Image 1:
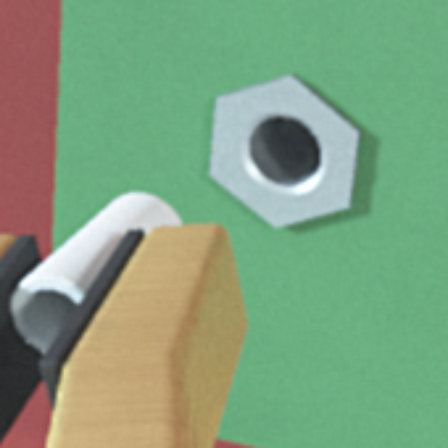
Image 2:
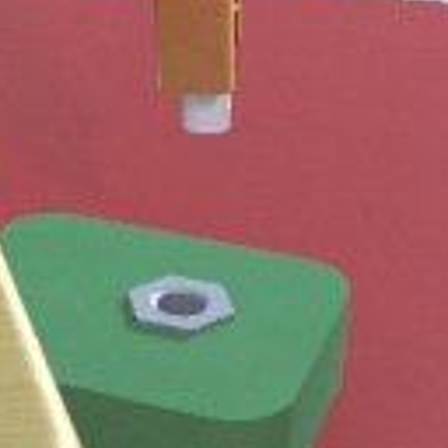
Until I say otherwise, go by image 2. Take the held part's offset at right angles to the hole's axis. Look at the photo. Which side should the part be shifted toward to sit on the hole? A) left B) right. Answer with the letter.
A
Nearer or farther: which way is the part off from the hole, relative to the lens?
Farther
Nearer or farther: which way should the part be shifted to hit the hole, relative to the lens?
Nearer
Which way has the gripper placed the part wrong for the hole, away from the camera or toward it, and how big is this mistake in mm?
Away from the camera, 4 mm.
